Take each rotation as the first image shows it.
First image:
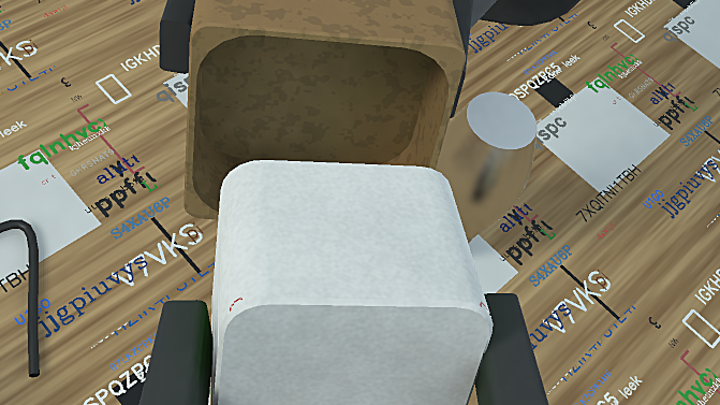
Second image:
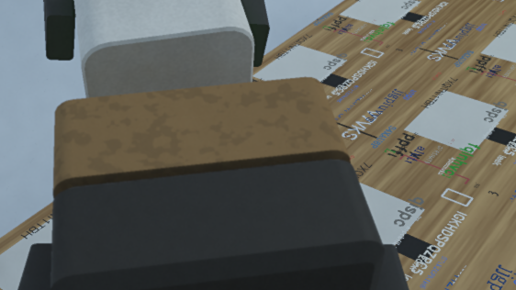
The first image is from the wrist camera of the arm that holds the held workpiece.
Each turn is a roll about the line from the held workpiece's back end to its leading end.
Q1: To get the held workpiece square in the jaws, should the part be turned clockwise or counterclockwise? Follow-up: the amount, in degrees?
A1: 9° counterclockwise
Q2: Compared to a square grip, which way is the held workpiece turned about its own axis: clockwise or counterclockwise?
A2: clockwise
